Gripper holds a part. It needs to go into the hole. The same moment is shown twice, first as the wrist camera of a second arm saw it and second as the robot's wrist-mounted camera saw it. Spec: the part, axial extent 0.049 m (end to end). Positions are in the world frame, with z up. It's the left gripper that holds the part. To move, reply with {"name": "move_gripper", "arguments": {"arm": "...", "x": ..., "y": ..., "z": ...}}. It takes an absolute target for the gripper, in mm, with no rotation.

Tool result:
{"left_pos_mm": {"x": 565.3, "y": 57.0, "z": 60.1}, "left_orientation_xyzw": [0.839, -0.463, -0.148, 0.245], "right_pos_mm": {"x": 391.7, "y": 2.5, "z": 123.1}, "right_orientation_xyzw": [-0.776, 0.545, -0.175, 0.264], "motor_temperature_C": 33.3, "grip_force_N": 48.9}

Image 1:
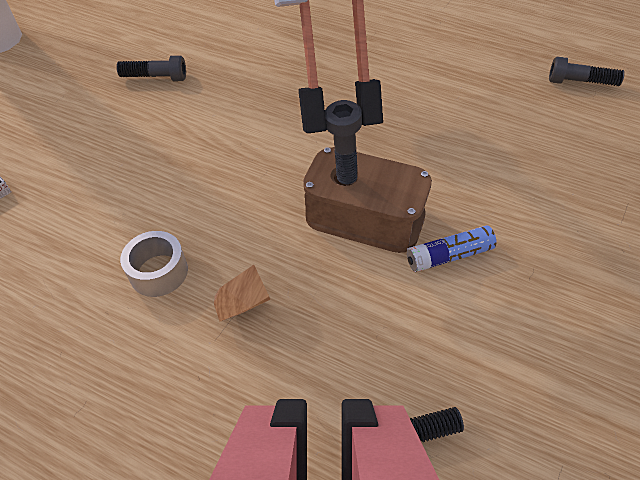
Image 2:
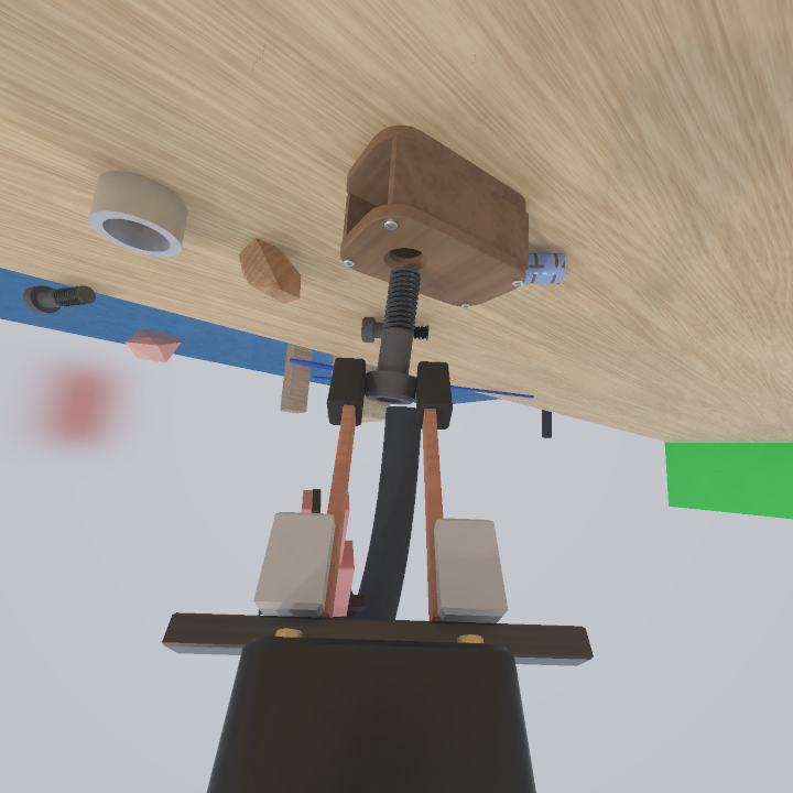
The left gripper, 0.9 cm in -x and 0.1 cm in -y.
{"name": "move_gripper", "arguments": {"arm": "left", "x": 556.3, "y": 56.0, "z": 60.1}}
